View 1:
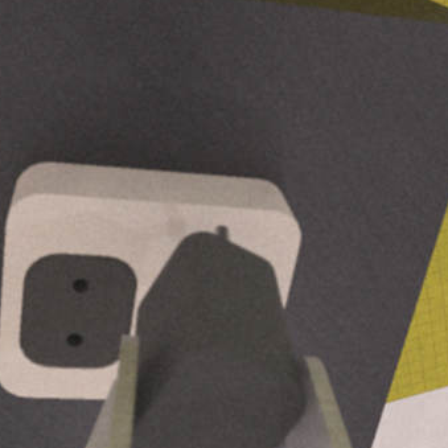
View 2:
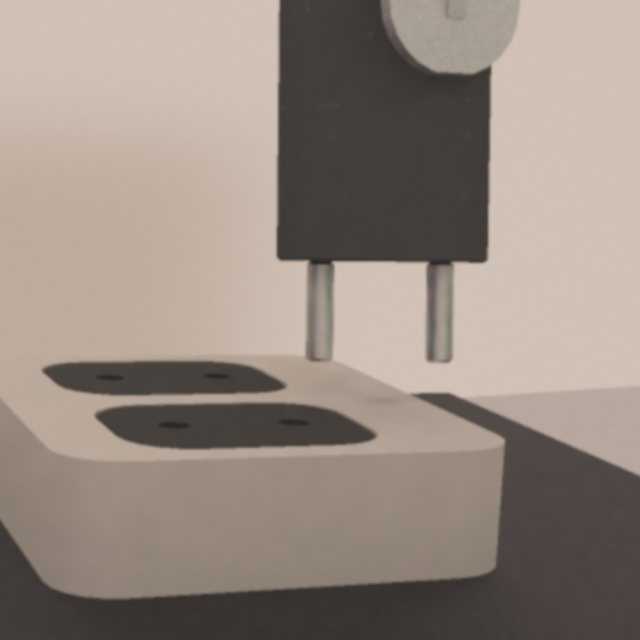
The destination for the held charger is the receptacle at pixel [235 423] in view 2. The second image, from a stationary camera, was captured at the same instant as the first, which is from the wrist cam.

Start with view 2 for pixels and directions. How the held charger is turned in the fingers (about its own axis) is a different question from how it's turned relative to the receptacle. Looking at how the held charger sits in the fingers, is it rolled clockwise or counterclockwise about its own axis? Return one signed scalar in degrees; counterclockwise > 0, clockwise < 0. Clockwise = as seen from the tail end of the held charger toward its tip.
-21

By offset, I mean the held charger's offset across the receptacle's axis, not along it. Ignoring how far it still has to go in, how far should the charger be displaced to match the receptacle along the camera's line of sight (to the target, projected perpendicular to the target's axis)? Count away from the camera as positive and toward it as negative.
-16.5 mm

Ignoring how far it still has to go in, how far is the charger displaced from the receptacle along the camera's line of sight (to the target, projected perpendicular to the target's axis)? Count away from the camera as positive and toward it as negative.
+16.5 mm

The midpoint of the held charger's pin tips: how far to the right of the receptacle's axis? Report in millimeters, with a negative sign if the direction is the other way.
21.7

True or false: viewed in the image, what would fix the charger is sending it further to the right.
False

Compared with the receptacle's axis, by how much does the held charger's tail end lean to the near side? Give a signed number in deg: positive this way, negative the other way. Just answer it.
-6

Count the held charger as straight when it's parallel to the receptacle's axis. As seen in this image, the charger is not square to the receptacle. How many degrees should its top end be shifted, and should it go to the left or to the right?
2 degrees, to the right

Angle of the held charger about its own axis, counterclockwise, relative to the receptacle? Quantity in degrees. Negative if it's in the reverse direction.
-21

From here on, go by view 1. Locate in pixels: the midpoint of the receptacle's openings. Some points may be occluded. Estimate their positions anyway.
(210, 319)

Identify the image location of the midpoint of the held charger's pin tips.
(203, 258)

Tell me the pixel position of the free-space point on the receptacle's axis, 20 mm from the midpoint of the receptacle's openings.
(222, 369)

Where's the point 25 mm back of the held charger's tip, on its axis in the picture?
(207, 318)

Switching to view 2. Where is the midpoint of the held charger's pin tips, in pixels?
(379, 361)

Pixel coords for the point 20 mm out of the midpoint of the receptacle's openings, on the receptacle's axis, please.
(241, 291)

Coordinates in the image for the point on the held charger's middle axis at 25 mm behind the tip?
(381, 204)

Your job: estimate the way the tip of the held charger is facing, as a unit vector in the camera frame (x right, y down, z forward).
[-0.01, 1.00, 0.05]

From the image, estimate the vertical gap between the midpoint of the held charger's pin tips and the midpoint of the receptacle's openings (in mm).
7.9

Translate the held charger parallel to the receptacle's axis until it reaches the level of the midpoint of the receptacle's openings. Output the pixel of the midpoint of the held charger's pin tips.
(376, 410)

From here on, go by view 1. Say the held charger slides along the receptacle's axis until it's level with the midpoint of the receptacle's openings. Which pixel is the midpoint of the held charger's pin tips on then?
(199, 241)
